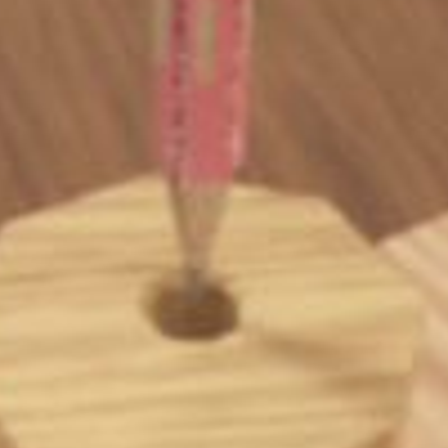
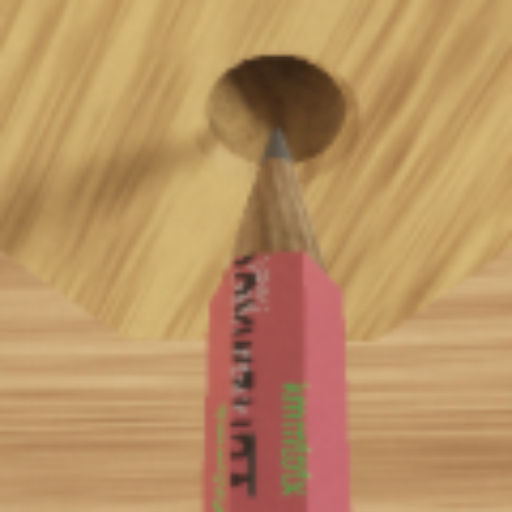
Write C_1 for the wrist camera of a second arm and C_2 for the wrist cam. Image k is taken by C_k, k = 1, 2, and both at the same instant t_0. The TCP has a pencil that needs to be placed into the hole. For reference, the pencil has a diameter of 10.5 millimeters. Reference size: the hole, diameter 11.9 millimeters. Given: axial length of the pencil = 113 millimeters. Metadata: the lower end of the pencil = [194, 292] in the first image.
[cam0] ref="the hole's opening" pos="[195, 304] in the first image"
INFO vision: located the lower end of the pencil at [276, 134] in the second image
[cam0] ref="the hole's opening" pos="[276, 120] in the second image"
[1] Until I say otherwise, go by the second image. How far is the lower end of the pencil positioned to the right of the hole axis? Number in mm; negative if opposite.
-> 0.0
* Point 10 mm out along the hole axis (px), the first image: [197, 242]
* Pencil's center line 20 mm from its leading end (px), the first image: [198, 162]
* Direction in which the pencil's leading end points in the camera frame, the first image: [0.02, 0.70, 0.72]
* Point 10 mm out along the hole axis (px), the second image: [276, 195]
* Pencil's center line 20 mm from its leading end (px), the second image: [276, 293]
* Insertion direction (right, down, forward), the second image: [-0.02, -0.68, 0.74]
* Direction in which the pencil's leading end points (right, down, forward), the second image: [-0.02, -0.68, 0.74]
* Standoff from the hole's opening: 2.0 mm
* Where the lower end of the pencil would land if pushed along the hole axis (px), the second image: [276, 119]
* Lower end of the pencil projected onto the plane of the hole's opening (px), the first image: [194, 305]
